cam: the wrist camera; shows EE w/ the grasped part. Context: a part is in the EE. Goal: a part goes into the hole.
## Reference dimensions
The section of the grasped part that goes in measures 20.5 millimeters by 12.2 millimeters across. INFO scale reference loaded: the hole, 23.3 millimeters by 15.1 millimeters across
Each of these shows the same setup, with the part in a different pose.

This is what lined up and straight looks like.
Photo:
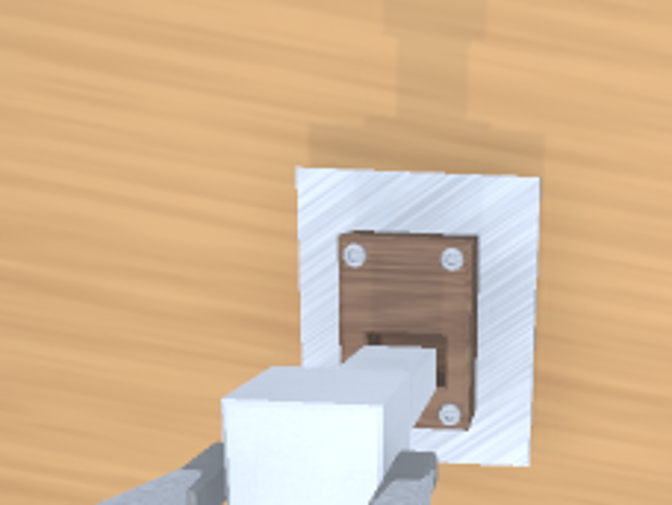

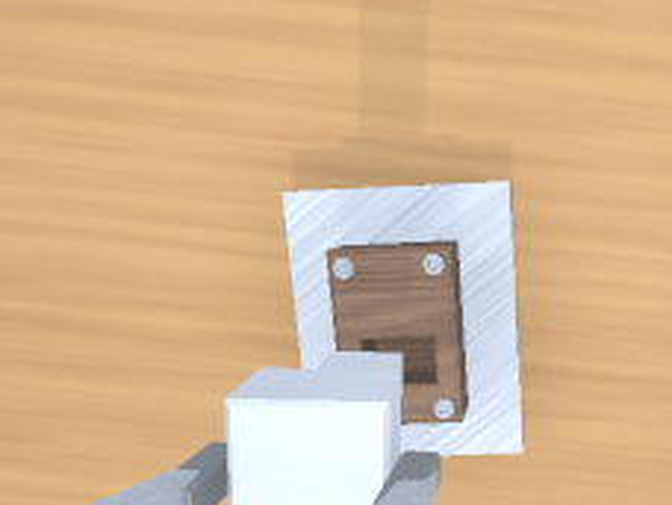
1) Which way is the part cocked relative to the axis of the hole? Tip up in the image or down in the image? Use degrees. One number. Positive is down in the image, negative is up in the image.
0.8
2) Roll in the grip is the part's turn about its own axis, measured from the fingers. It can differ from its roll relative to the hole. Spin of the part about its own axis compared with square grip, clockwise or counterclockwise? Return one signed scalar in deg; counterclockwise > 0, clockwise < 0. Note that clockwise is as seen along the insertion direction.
0.1
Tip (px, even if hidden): (366, 372)
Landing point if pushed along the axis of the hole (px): (383, 354)
